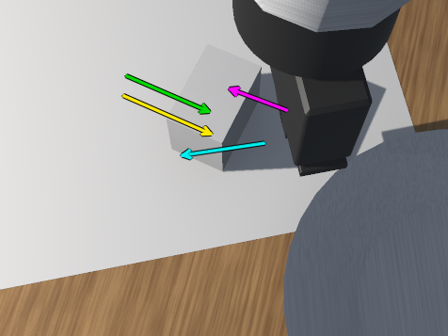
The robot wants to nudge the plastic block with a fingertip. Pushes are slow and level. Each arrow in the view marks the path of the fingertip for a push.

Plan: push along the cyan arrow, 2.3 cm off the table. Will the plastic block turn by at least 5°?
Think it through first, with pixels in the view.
The push goes from [264, 143] to [182, 155].
In the view, it goes mostly left.
The center of mass is at [215, 109].
The push's line passes below the center of mass.
Pushing left, below the center of mass, turns it clockwise.
Answer: Yes
